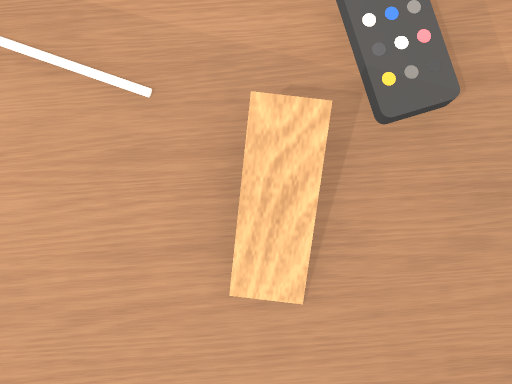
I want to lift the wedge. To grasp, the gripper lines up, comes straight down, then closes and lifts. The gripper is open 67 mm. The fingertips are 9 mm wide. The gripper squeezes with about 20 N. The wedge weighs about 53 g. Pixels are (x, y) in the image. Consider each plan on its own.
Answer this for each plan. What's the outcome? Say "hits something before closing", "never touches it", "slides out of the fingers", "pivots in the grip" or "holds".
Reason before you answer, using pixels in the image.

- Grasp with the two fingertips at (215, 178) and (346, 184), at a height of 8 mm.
Way in: clear.
The fingers overlap it by 26 mm from their tips.
Width at the pads: 37 mm
Once gripped, the pads press on it head-on.
Weight: about 53 g
Center of mass: (280, 177), 1 mm horizontally from the middle of where it's gripped
The pads can hold that.
Answer: holds

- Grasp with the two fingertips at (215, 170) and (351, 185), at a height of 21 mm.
Way in: clear.
The fingers overlap it by 12 mm from their tips.
Width at the pads: 36 mm
Once gripped, the pads press on it head-on.
Weight: about 53 g
Center of mass: (280, 177), 1 mm horizontally from the middle of where it's gripped
The pads can hold that.
Answer: holds

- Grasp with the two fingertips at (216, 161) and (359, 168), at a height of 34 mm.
Way in: clear.
The fingers overlap it by 1 mm from their tips.
They meet a corner or a slope.
That's too steep for friction to hold.
Answer: slides out of the fingers

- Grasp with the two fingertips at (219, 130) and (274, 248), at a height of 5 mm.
Way in: a finger hits the wedge at (282, 245).
Answer: hits something before closing
